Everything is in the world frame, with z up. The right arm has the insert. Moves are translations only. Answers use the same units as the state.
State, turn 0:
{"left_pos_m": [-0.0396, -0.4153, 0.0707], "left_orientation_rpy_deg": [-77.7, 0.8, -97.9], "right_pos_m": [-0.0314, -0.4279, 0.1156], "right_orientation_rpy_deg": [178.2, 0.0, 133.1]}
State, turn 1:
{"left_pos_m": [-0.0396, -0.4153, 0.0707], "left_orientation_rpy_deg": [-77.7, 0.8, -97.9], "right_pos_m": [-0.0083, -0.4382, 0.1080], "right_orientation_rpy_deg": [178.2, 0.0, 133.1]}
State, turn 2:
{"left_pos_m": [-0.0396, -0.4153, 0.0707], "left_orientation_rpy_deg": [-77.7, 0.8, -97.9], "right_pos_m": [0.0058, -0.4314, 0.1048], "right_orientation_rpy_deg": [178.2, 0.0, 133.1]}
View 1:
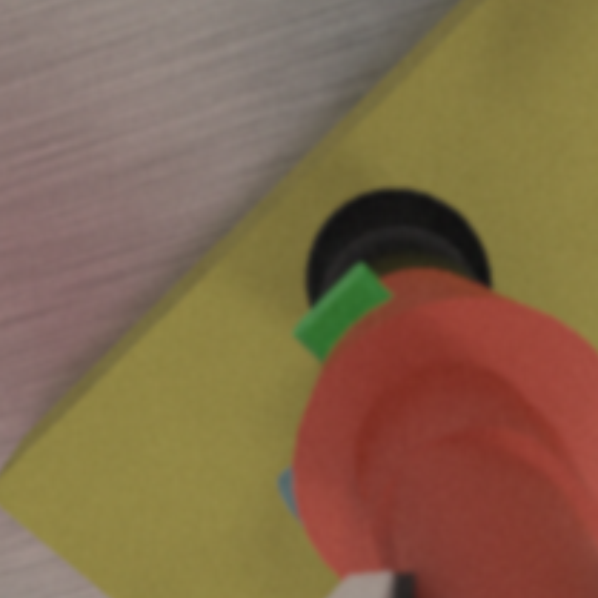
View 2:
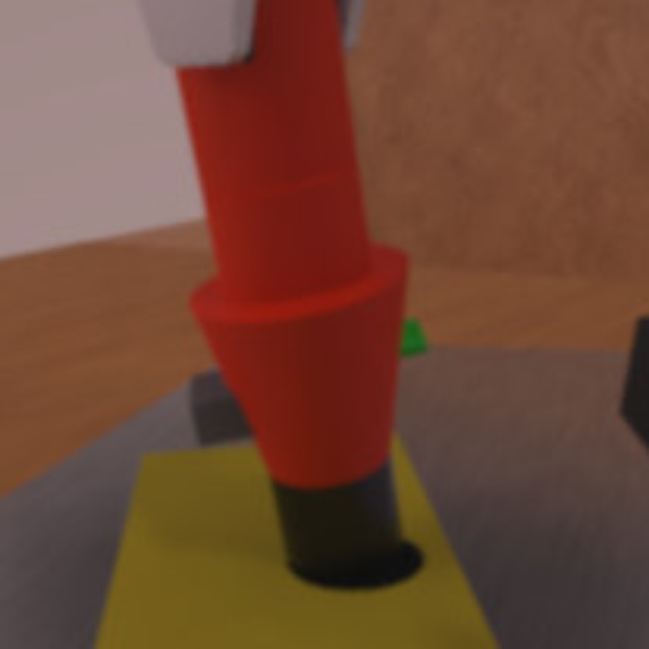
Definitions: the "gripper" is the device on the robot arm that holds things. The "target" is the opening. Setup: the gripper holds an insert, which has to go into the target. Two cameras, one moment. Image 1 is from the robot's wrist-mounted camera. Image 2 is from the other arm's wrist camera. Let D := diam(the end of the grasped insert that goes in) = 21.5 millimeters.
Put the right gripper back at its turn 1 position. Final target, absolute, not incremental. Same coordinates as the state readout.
[-0.0083, -0.4382, 0.1080]
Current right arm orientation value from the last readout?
[178.2, 0.0, 133.1]
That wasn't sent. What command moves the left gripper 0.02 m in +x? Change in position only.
[0.0200, 0.0000, 0.0000]
